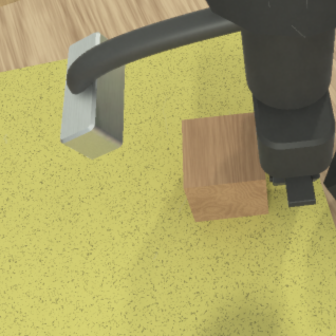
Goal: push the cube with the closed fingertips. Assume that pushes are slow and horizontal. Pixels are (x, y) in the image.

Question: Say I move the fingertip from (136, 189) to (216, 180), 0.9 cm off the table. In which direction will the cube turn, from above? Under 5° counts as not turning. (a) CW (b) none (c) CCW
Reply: b
